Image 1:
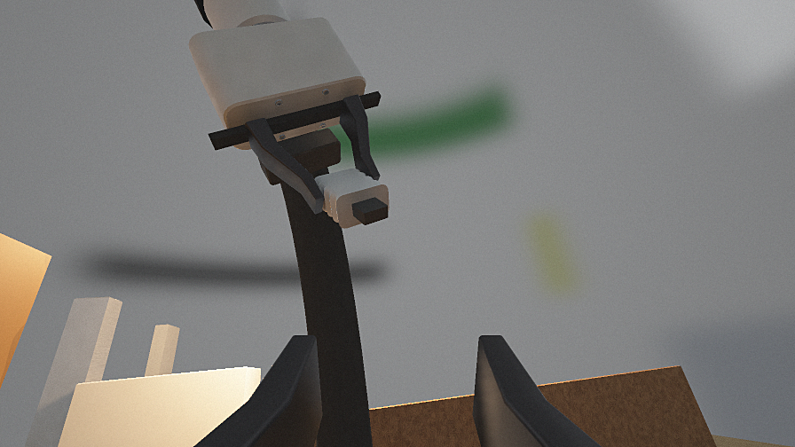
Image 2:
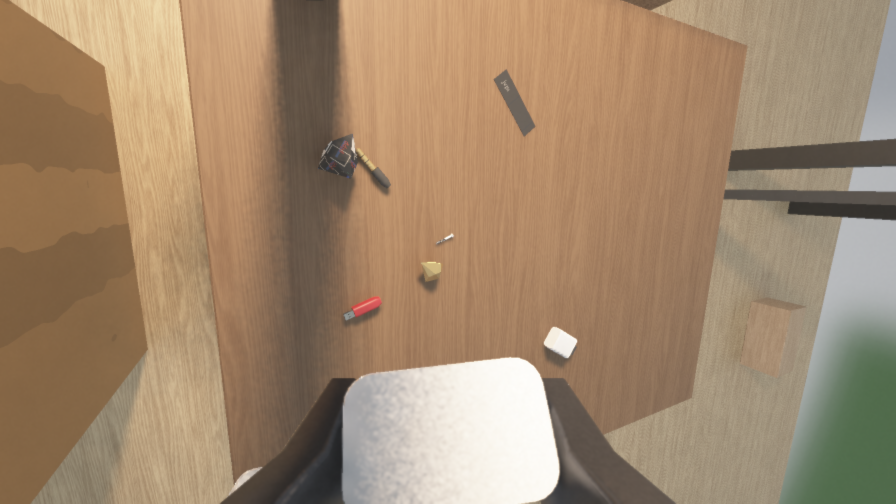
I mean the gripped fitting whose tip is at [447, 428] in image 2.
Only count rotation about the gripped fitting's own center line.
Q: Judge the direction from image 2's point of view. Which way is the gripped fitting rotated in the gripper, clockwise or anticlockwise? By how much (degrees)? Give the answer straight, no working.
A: Anticlockwise, 6.2°

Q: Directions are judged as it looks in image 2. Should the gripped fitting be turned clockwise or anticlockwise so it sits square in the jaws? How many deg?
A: Clockwise, 6.2°

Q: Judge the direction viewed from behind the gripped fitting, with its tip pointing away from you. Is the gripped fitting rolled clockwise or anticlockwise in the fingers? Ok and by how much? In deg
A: Anticlockwise, 6.2°

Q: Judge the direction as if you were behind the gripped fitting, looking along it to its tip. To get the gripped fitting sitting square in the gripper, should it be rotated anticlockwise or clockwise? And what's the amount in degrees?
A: Clockwise, 6.2°
